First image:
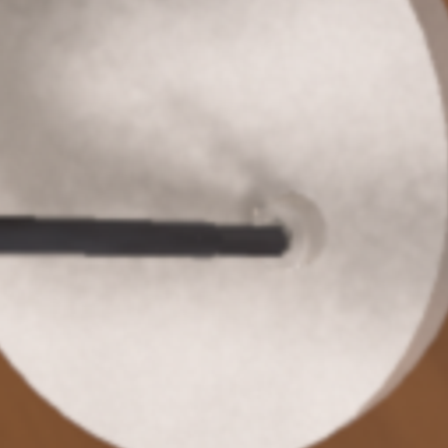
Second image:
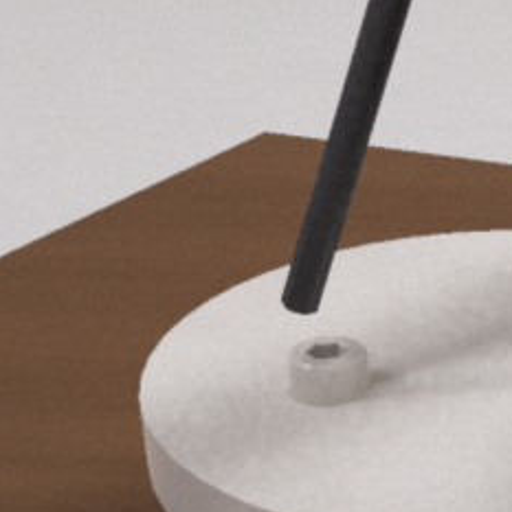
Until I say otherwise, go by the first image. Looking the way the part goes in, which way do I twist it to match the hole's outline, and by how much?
Counterclockwise, 13°
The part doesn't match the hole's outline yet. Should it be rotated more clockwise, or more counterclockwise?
It should be rotated more counterclockwise.
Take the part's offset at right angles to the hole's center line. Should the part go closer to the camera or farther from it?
Farther
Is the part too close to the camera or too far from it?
Too close
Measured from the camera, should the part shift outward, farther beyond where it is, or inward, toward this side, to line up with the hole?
Outward
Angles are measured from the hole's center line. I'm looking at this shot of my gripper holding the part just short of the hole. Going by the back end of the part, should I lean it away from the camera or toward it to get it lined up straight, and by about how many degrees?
Toward the camera, 9°
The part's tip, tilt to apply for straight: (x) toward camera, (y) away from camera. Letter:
y
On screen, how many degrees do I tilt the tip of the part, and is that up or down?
16°, up
